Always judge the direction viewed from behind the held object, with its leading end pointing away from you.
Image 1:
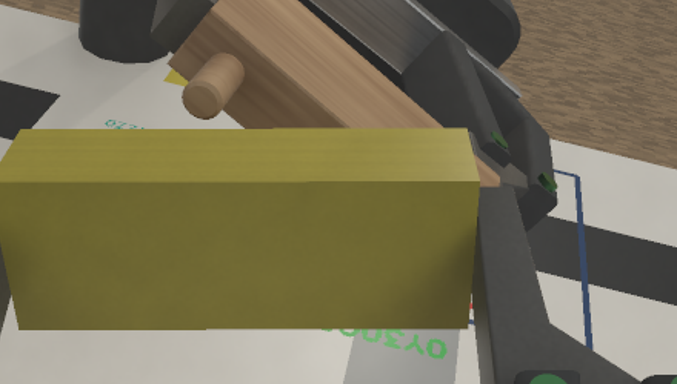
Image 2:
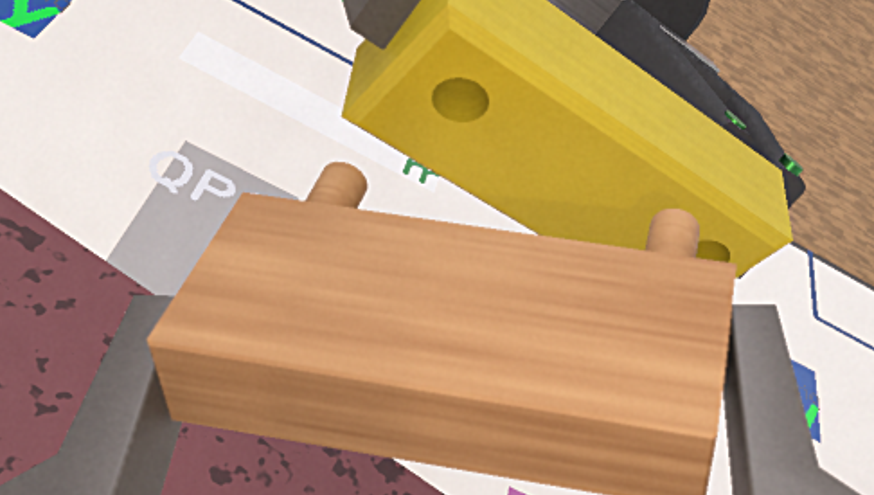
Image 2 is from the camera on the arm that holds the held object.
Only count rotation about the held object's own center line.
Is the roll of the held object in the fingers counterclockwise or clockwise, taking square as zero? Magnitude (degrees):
Clockwise, 2 deg
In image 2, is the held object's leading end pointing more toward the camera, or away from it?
Away
